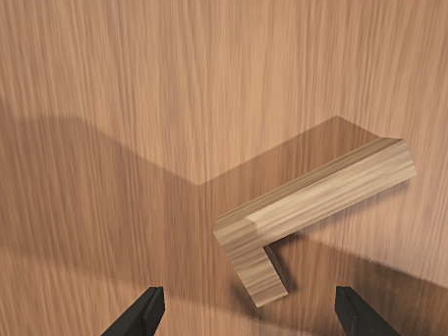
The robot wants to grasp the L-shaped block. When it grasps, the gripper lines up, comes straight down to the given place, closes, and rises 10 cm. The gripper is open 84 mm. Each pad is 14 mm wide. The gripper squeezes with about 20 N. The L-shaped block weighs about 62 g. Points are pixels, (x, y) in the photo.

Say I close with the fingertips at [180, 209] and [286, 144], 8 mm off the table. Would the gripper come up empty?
Yes.
